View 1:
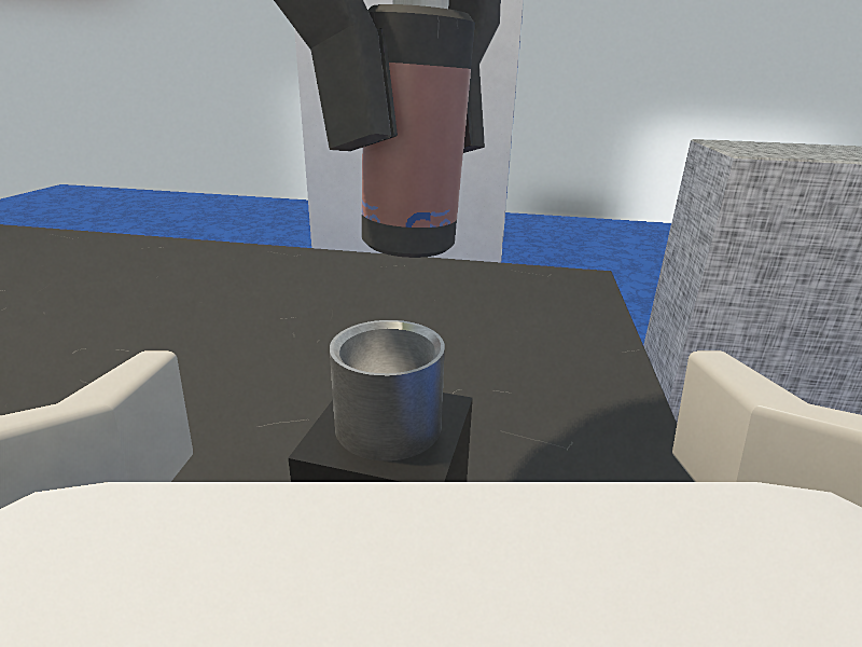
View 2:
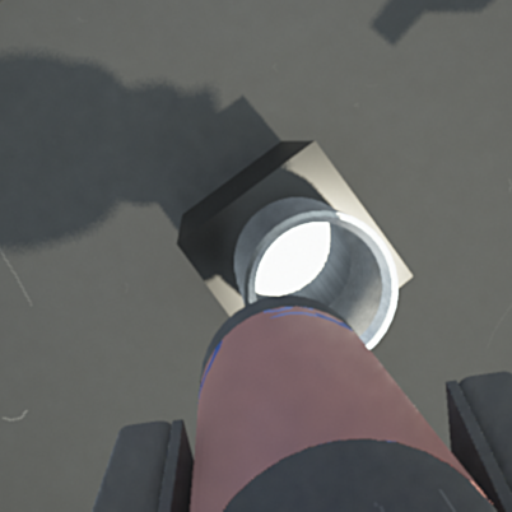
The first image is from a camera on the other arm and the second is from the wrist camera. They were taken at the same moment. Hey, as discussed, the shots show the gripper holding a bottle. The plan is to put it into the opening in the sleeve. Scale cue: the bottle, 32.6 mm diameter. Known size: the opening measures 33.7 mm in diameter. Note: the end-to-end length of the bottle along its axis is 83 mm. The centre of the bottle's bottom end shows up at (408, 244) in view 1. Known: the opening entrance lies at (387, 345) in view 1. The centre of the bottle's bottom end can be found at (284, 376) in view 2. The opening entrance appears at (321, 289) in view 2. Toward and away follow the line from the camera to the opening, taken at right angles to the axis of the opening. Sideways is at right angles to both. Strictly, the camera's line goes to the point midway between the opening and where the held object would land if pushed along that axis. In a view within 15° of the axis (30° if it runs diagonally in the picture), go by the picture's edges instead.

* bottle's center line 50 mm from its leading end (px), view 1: (416, 89)
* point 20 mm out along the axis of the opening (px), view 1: (386, 292)
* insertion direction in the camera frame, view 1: [-0.02, 0.90, 0.43]
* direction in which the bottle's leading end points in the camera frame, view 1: [-0.07, 0.90, 0.43]
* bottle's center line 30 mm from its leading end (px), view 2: (309, 460)
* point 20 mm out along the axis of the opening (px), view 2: (342, 313)
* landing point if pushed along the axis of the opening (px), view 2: (264, 322)
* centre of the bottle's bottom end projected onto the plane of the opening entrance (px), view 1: (407, 325)

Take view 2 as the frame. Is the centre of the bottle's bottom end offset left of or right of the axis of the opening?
left

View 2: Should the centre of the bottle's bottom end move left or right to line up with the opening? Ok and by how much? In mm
right, 17 mm

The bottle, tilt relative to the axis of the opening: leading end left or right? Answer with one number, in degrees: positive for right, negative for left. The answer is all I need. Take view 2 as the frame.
1.0

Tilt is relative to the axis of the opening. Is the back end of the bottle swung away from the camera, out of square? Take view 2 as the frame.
No

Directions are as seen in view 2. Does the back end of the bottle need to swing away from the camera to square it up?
Yes
